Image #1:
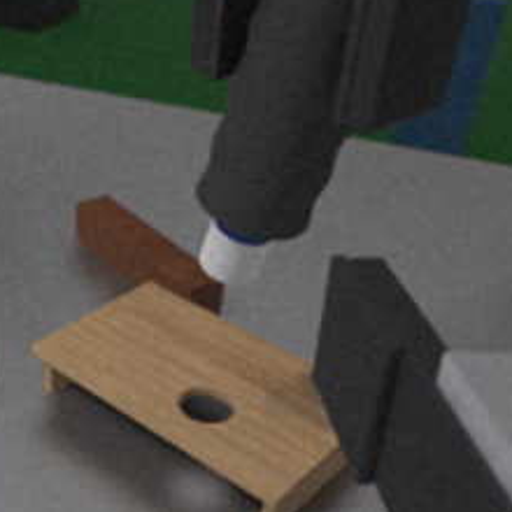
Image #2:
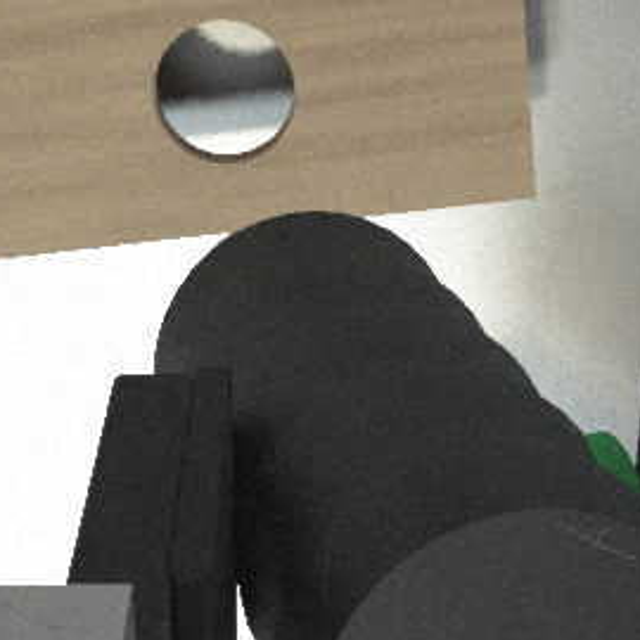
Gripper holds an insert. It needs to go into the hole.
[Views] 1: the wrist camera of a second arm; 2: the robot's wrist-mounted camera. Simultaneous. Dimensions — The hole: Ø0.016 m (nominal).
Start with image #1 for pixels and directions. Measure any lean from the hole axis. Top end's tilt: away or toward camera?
toward
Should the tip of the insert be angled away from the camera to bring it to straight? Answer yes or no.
no
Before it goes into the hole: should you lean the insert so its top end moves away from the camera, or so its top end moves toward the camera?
away
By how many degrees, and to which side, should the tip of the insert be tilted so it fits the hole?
11° to the right
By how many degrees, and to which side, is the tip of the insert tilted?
11° to the left
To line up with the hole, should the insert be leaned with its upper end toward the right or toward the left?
Its upper end should be leaned toward the left.
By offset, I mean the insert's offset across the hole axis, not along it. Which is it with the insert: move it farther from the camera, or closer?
Move it farther from the camera, 8.2 mm.
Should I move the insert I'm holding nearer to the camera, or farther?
I should move it farther.
